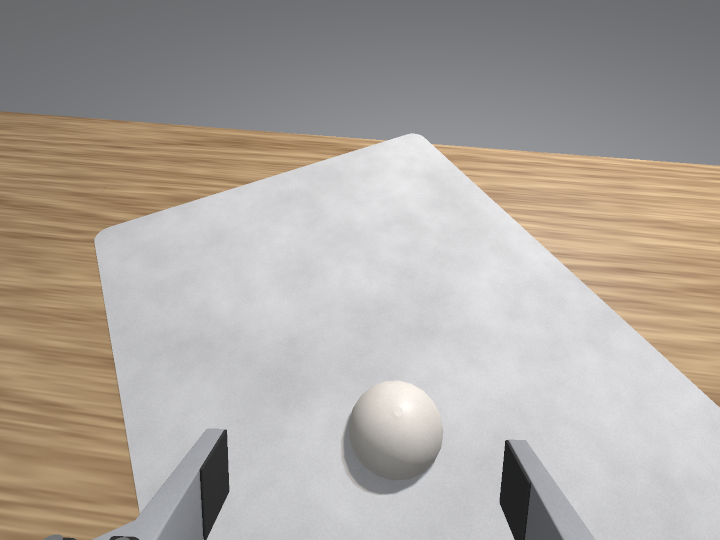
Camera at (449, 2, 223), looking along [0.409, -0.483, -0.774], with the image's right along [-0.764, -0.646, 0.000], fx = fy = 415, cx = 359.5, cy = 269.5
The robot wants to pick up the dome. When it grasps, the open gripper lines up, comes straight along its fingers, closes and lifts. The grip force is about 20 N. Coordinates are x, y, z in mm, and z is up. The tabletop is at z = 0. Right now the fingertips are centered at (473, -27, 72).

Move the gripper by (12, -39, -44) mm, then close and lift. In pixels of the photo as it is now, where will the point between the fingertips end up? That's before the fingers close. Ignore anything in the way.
(396, 406)

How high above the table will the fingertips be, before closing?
27 mm

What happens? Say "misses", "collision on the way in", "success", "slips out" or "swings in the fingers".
slips out

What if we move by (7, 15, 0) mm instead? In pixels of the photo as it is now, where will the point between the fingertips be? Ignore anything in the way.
(320, 488)

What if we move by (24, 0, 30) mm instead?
(304, 385)
